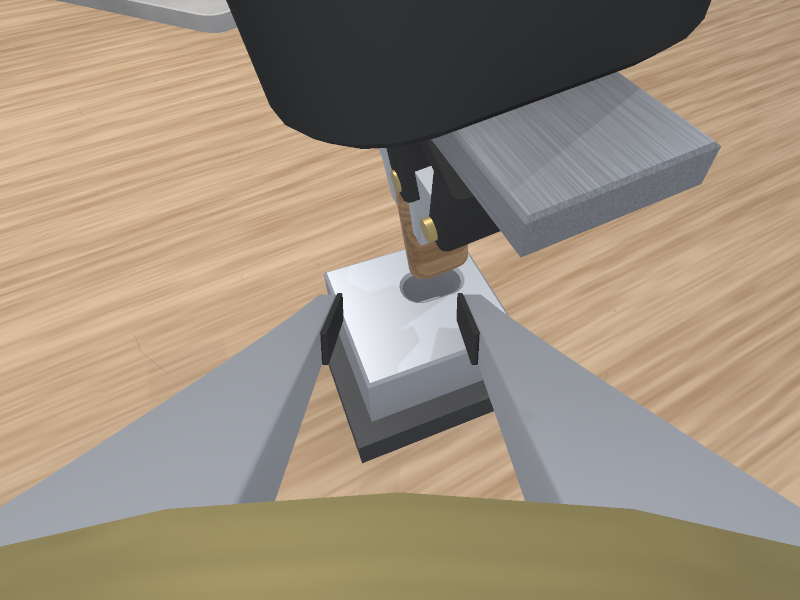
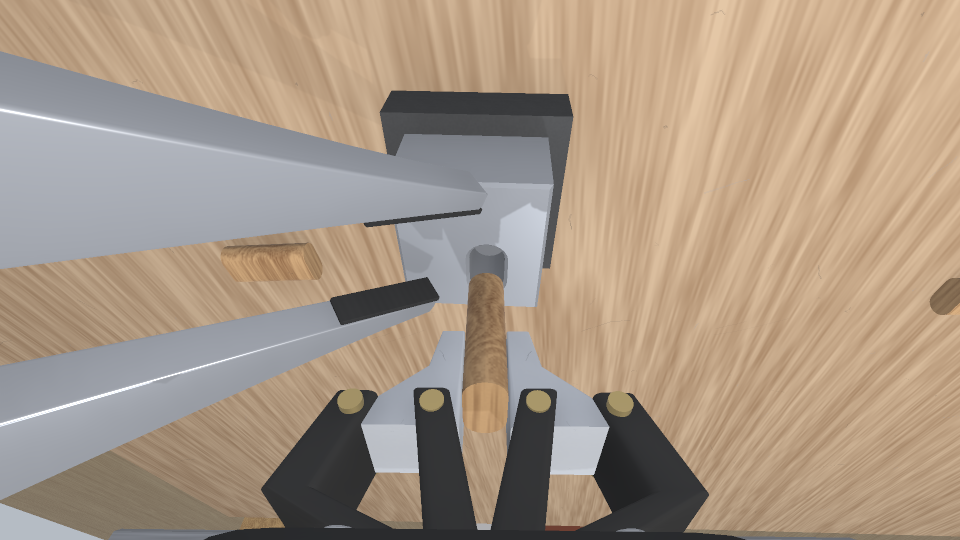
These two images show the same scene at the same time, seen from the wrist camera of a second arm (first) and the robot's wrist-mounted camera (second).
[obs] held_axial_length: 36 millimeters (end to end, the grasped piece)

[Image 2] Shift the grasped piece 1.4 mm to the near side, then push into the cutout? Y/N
No. Swing the grasped piece's rear end 2° left and 8° to the far side, pivoting on its tip. Then make that move, and guide it straight in.
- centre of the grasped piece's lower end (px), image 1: (438, 260)
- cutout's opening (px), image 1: (432, 282)
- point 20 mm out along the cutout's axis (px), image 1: (437, 237)
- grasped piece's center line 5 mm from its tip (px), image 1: (437, 249)
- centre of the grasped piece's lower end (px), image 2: (486, 298)
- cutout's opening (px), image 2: (486, 270)
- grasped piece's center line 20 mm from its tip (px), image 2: (485, 352)
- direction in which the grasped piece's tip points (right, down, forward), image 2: [0.01, -0.60, 0.80]
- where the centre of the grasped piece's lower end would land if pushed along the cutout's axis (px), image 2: (487, 274)
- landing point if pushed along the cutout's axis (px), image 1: (435, 280)
